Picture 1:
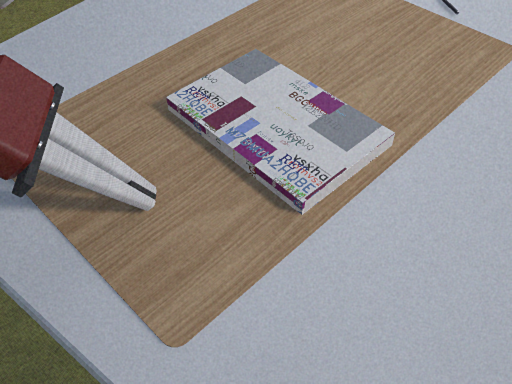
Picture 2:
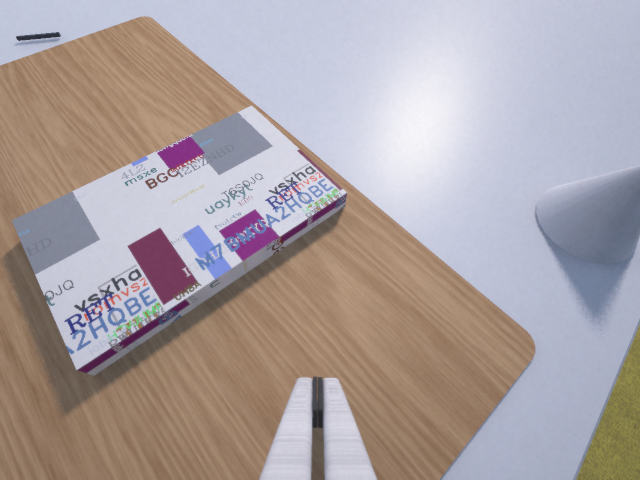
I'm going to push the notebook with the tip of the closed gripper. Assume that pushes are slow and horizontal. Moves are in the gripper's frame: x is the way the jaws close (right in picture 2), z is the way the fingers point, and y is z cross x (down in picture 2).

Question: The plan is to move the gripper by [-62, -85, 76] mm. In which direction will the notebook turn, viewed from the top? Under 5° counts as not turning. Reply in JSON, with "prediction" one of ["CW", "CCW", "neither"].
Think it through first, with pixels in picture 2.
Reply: The push goes from [317, 384] to [217, 182].
In picture 2, it goes mostly up.
The center of mass is at [189, 212].
The push's line passes right of the center of mass.
Pushing up, right of the center of mass, turns it counterclockwise.
Answer: {"prediction": "CCW"}
